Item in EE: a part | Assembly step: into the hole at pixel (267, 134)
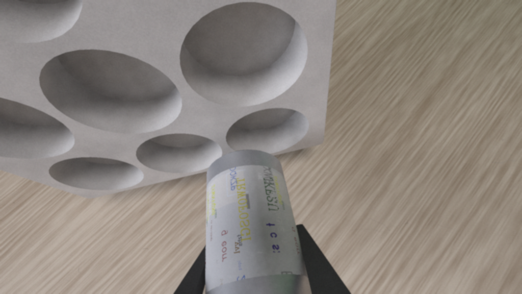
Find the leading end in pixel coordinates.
(244, 171)
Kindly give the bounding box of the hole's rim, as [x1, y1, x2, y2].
[226, 107, 308, 154]
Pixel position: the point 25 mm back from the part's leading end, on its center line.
(248, 200)
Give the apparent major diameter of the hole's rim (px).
84
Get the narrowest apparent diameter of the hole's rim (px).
44
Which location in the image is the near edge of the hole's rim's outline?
(265, 109)
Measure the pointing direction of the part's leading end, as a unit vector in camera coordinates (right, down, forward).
[-0.14, -0.76, 0.64]
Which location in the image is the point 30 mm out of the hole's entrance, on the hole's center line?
(275, 171)
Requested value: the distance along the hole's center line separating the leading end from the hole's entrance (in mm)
18.3
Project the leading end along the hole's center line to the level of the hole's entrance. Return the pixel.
(241, 151)
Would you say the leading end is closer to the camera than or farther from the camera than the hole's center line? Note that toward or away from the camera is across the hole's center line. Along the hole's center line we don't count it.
farther
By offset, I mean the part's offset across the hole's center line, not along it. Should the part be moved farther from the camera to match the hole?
No
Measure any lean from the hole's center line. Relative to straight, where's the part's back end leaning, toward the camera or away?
It's leaning toward the camera.
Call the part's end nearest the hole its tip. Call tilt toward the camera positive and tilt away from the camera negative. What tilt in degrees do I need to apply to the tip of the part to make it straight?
+11°
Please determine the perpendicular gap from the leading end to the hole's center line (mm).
28.8
